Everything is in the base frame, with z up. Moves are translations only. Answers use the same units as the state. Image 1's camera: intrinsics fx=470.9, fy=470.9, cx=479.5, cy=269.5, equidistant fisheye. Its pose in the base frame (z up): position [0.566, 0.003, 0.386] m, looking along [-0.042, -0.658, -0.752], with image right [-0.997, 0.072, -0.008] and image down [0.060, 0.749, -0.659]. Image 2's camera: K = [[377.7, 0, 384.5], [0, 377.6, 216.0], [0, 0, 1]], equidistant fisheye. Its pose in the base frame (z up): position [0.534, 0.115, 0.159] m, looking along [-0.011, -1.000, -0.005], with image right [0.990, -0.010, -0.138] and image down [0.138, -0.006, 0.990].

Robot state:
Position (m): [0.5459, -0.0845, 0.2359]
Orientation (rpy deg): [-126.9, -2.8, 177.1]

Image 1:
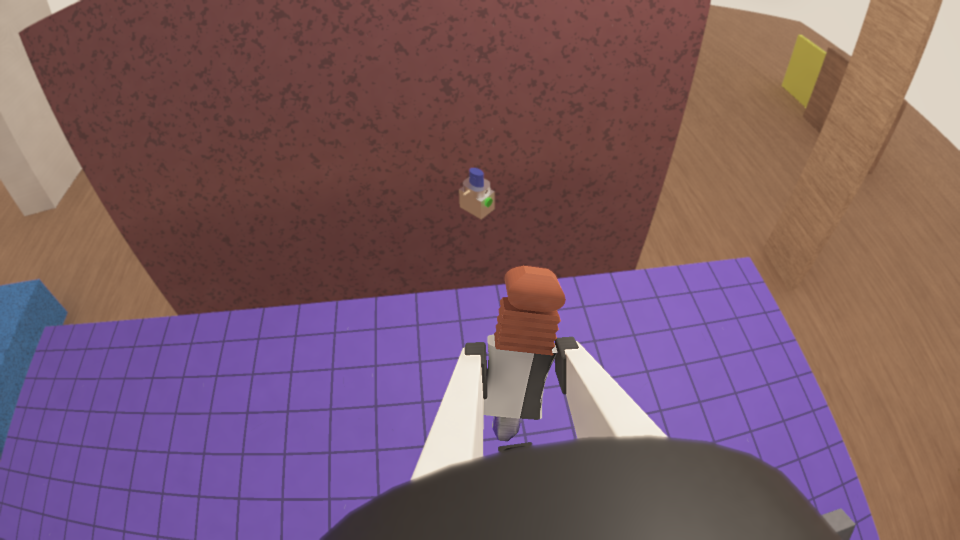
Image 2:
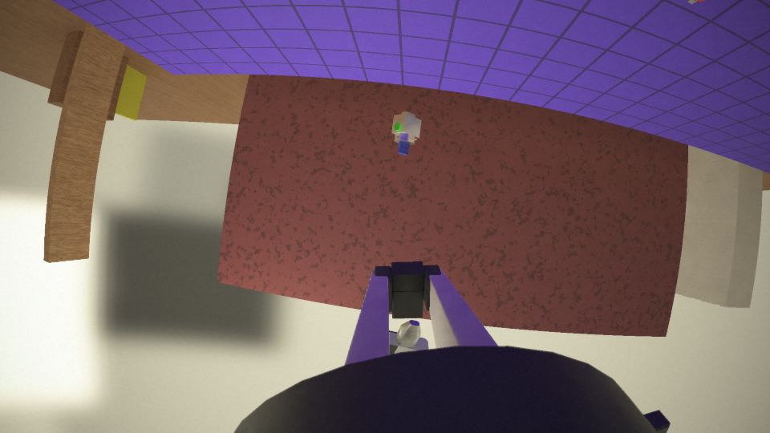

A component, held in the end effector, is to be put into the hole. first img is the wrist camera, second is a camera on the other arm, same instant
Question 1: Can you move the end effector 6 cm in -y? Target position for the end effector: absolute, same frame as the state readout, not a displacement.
[0.5459, -0.1445, 0.2359]
